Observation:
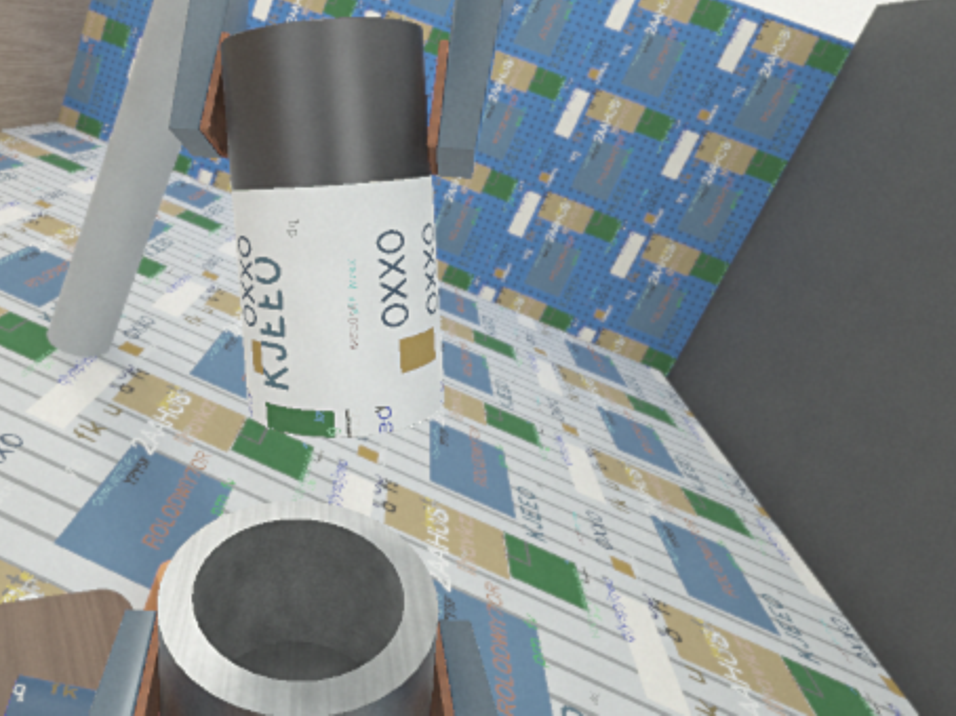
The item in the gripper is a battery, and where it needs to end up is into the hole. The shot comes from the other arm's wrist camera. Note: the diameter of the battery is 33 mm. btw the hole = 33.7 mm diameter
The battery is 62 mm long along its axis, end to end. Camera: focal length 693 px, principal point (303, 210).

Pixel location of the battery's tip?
(345, 400)
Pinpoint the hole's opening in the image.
(298, 588)
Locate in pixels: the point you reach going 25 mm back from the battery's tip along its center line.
(335, 255)
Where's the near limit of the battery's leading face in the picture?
(345, 440)
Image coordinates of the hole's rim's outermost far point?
(303, 518)
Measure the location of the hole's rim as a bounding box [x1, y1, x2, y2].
[192, 518, 404, 681]
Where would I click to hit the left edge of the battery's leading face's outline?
(249, 405)
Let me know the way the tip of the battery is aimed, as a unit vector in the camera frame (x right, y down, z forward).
[0.07, 0.99, 0.07]
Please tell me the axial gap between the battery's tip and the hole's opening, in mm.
26 mm
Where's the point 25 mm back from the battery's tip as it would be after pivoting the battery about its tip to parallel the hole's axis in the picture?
(351, 259)
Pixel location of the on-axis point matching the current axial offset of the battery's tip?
(302, 442)
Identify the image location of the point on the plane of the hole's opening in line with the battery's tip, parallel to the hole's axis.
(340, 533)
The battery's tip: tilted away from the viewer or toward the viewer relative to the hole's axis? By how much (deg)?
Toward, 9°
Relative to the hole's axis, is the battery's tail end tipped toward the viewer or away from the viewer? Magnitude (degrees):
Away, 9°
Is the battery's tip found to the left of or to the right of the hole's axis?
Right
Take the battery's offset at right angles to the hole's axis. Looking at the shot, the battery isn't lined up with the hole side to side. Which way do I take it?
Left
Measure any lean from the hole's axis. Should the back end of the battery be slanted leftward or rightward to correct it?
It should be slanted rightward.
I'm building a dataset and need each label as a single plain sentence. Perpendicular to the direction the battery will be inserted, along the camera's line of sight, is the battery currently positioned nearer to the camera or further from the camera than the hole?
It is positioned further from the camera.
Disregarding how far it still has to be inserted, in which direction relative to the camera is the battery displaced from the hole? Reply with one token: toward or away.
away
